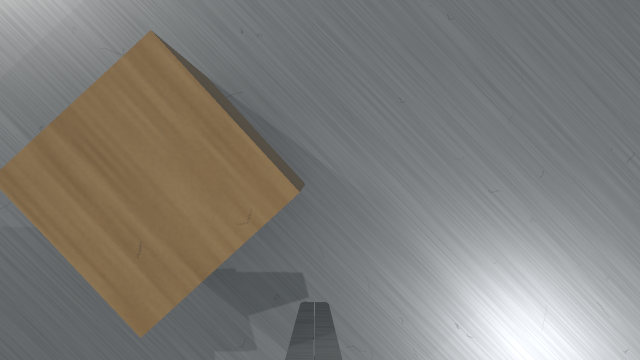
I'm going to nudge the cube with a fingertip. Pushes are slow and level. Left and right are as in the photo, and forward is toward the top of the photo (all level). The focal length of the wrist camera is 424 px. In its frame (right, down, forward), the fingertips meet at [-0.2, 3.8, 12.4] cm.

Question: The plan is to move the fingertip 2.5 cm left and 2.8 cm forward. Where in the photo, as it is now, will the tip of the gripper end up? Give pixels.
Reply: [227, 212]

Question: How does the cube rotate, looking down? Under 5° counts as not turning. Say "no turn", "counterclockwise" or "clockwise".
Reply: no turn
